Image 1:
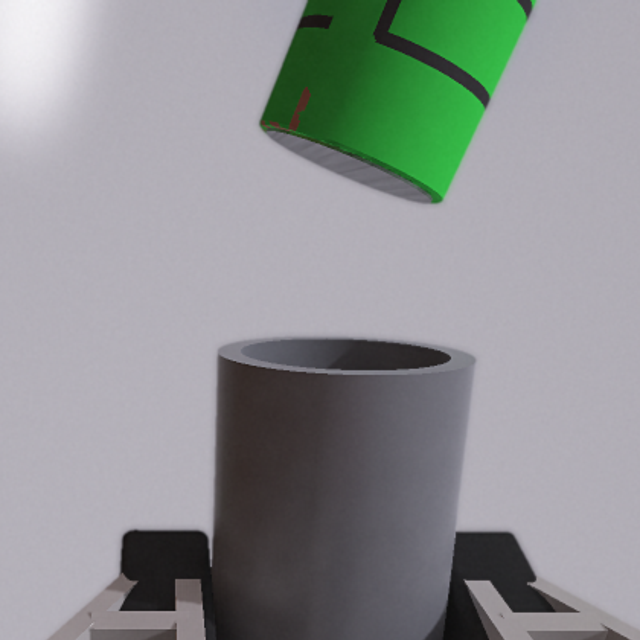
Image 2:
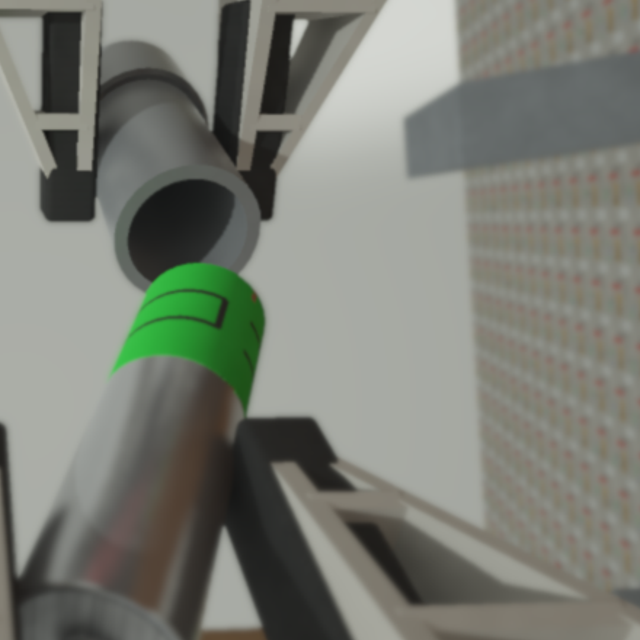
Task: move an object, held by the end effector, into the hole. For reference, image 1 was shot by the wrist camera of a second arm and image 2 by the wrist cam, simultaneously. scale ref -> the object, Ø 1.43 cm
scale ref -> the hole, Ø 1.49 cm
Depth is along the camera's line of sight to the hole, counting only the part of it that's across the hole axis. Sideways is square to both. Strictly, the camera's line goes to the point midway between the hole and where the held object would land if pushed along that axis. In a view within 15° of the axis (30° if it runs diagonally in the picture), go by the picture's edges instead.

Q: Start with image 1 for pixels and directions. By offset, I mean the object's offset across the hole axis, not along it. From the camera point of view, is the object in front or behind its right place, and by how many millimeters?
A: Behind, 4.3 mm
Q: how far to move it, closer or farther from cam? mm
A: closer, 4.3 mm
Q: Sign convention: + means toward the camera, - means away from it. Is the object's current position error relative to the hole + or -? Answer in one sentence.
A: The error is -.
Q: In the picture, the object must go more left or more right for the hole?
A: More right
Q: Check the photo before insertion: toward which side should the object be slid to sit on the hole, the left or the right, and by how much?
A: The right, 0.6 mm
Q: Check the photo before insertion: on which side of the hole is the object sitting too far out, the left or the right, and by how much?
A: The left, 0.6 mm
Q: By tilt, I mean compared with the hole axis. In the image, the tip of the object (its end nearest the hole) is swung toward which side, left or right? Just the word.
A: left
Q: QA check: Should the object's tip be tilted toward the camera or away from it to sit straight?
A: The tip should be tilted 5.0° away from the camera.
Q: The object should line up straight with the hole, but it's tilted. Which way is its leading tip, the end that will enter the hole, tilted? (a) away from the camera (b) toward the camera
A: b
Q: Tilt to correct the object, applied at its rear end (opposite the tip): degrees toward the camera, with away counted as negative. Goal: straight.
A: 5.0°
